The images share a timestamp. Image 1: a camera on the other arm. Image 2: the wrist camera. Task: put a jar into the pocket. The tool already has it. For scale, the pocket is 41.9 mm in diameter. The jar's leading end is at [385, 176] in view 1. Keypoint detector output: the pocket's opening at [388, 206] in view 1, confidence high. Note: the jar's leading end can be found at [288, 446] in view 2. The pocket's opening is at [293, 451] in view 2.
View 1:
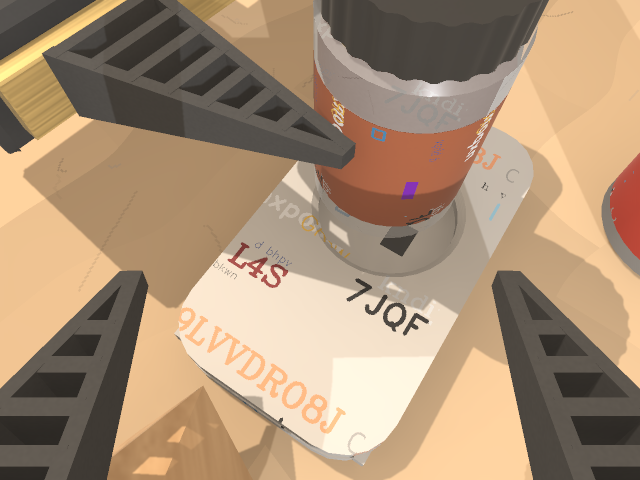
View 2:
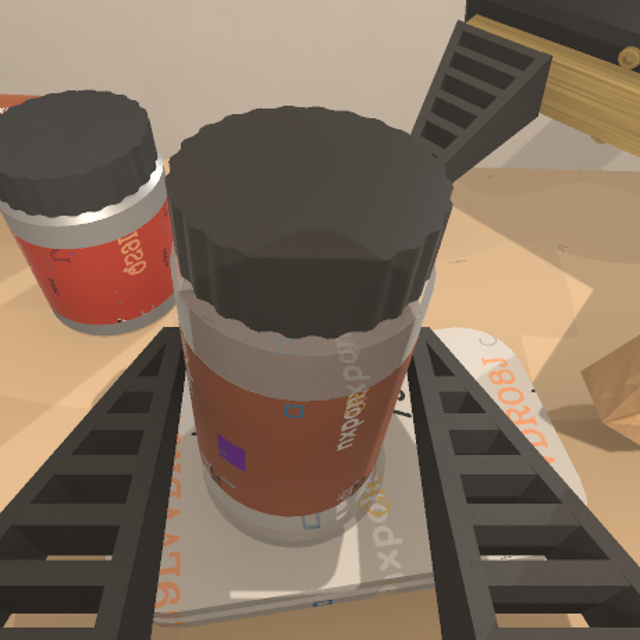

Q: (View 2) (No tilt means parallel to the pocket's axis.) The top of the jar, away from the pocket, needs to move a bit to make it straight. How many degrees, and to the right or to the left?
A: 3° to the left
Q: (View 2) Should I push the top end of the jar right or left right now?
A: Left
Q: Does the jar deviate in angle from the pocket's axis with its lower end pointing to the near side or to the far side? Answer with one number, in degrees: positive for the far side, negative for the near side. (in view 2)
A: -2
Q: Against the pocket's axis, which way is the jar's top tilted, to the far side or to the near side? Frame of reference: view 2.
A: Far side
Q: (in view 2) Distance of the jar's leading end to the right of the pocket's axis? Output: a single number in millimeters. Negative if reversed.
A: -1.3
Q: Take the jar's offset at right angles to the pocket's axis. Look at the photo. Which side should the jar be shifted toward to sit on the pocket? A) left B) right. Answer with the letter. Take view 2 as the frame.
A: B
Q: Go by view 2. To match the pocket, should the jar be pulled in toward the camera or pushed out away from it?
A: Pushed out
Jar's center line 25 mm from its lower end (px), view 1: [397, 122]
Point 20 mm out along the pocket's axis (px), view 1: [397, 167]
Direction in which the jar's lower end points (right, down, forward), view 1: [-0.01, 0.40, 0.92]
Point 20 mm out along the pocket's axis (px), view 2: [293, 410]
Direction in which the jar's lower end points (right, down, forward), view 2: [-0.05, 0.70, 0.71]
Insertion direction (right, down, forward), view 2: [0.00, 0.67, 0.74]
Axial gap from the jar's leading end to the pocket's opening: 10.7 mm
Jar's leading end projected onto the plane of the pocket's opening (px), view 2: [288, 465]
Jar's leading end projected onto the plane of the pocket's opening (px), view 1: [381, 196]
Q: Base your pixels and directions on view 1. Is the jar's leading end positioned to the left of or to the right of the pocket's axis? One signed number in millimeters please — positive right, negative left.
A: -2.8
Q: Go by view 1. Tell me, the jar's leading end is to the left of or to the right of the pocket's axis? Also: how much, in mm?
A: 2.8 mm left
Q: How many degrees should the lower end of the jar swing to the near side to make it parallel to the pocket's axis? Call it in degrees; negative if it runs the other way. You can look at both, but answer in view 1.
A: 4
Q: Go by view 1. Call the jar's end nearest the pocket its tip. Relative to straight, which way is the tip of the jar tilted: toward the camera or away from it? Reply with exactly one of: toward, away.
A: away
